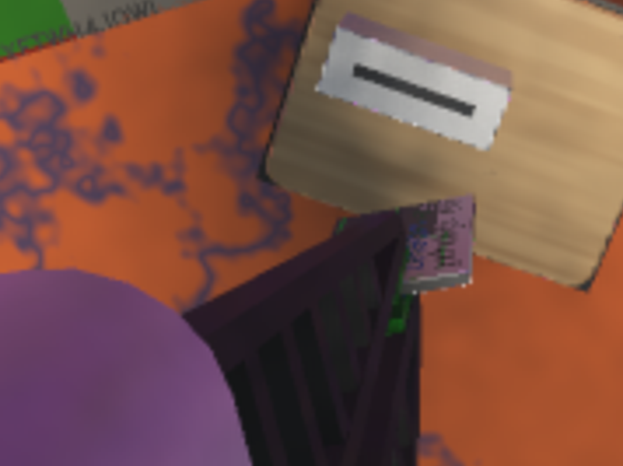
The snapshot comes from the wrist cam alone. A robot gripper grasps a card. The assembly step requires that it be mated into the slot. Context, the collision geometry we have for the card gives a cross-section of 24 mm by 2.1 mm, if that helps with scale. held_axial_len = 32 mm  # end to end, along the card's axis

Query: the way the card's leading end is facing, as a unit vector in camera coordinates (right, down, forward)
[-0.01, -0.27, 0.96]

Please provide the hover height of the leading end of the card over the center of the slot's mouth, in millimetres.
26 mm

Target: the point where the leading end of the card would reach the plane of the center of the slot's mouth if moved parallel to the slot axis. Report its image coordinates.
x=419, y=161

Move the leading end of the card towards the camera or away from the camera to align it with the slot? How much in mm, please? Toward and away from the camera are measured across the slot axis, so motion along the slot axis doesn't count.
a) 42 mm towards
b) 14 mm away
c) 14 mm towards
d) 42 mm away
c

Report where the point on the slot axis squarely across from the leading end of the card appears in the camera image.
x=399, y=132

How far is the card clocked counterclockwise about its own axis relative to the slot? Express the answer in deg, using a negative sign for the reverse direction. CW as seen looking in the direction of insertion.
31

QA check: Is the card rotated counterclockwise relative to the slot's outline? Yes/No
Yes

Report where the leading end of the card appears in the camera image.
x=406, y=211

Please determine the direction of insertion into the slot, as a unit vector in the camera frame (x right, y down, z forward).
[0.00, -0.29, 0.96]

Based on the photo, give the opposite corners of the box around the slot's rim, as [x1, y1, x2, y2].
[351, 63, 476, 117]

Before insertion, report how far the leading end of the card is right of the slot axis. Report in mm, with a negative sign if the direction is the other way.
5

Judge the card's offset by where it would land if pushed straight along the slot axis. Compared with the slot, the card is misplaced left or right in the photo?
Right

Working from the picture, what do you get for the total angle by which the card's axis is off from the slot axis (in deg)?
1°
